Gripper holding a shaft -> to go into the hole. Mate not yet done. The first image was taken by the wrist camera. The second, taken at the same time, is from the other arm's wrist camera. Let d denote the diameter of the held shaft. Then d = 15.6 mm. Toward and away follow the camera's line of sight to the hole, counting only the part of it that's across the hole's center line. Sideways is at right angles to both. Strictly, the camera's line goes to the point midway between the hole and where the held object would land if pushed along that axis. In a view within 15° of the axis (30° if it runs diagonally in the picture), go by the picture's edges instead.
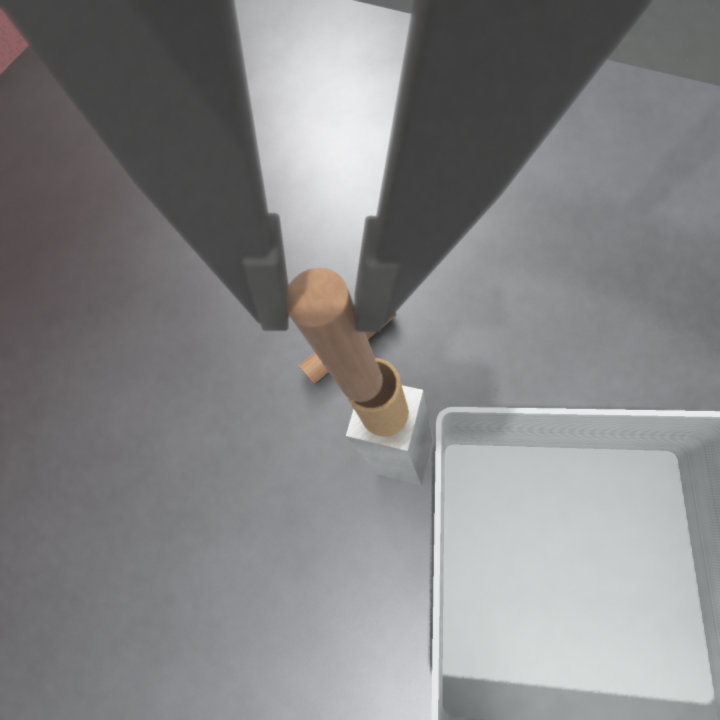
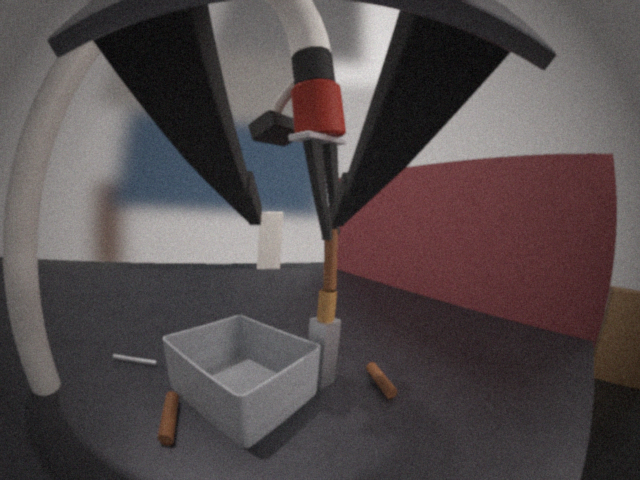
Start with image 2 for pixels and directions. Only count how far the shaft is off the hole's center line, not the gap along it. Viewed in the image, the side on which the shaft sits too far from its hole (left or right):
Right
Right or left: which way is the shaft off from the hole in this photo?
It's off to the right.
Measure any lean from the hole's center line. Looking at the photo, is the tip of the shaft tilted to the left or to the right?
To the right.
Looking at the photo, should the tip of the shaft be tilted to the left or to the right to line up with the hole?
To the left.
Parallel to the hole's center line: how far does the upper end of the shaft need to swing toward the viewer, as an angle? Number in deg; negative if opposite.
1
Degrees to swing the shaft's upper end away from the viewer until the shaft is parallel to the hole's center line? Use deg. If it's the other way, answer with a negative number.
-1
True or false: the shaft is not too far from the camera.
False
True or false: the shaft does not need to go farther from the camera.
True
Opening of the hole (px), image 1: (371,384)
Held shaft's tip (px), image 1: (361,381)
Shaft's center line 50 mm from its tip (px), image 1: (333,328)
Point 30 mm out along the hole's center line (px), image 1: (357,352)
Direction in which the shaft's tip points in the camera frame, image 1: [0.16, 0.33, 0.93]
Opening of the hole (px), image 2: (328,290)
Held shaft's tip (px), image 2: (329,287)
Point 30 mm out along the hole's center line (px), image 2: (330,266)
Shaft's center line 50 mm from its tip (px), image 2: (330,246)
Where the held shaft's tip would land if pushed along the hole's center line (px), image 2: (329,290)
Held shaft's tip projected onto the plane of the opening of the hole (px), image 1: (362,383)
